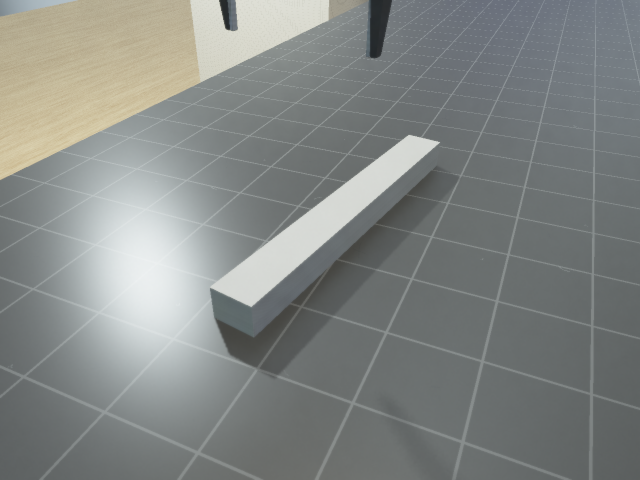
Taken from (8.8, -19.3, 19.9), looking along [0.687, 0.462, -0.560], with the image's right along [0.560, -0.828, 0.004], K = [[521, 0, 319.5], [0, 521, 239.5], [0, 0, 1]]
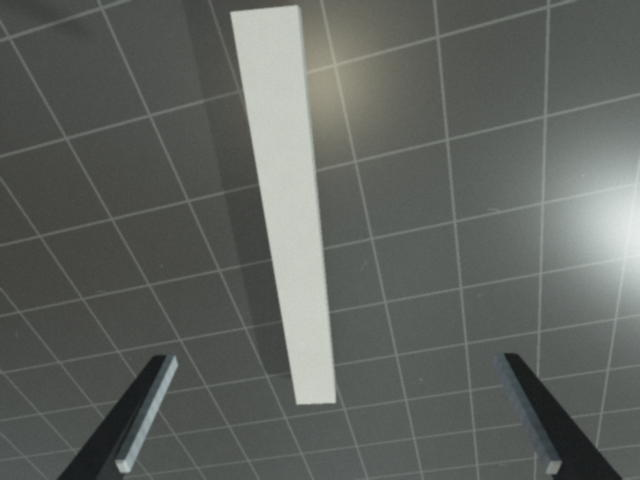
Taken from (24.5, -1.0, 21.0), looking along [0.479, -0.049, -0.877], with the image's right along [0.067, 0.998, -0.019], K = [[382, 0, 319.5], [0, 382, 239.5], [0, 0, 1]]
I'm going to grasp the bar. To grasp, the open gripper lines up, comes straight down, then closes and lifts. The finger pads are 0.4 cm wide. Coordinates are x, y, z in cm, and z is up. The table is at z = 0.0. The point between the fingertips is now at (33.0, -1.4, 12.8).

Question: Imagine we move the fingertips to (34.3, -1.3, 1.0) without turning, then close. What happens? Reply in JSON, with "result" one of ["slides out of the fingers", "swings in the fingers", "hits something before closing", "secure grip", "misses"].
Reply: {"result": "secure grip"}

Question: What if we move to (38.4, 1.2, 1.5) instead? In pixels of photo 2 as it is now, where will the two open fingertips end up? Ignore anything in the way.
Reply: (302, 283) and (453, 282)

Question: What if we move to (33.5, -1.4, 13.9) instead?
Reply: (167, 401) and (505, 400)

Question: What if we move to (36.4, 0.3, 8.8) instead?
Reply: (267, 344) and (486, 343)

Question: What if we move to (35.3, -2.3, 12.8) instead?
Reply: (165, 410) and (451, 410)

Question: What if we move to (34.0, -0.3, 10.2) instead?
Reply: (235, 325) and (491, 323)

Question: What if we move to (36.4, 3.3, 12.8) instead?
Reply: (337, 428) and (621, 428)
